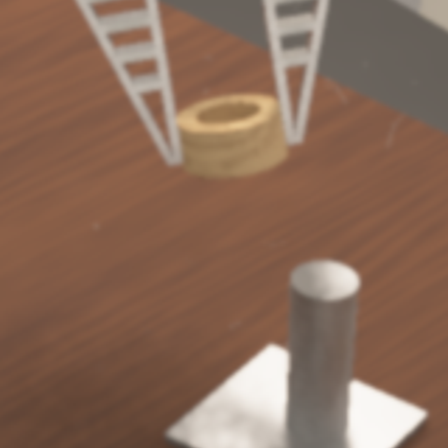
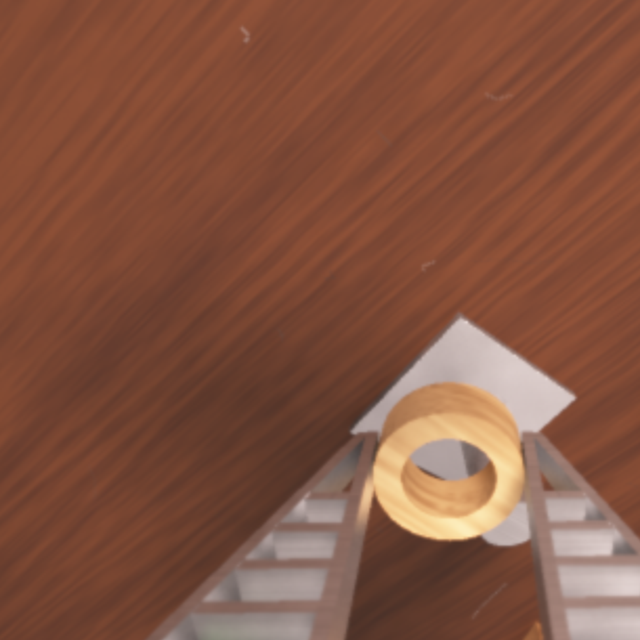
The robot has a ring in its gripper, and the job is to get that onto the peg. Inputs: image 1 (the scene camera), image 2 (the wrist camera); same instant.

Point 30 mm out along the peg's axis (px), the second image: (540, 625)
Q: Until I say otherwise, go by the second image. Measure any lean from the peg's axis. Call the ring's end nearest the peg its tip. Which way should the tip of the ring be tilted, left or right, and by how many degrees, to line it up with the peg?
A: Left, 6.5 degrees
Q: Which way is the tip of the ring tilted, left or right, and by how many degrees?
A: Right, 6.5 degrees
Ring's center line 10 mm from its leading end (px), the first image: (229, 123)
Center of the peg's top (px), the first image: (324, 280)
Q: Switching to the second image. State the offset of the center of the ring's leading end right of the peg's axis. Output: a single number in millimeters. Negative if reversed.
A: -9.2
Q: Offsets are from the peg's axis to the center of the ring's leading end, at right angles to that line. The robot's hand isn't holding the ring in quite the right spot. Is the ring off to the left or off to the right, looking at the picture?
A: It's off to the left.
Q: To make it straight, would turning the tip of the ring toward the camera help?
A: Yes
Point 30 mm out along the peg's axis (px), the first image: (329, 178)
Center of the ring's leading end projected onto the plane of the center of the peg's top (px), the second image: (443, 409)
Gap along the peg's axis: 11.0 mm
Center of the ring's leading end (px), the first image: (235, 159)
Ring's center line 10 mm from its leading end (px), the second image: (449, 471)
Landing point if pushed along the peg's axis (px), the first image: (234, 194)
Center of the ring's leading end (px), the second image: (450, 444)
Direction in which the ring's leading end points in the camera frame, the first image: [0.18, 0.96, 0.21]
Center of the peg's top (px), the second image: (512, 524)
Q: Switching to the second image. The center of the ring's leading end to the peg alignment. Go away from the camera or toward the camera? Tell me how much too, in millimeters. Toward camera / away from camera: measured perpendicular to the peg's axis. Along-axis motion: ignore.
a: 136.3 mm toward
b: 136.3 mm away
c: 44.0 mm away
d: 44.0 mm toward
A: c
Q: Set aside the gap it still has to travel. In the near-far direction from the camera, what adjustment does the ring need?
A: Move it farther from the camera.
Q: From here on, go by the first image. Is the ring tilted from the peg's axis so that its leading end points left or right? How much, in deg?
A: Right, 11.1°
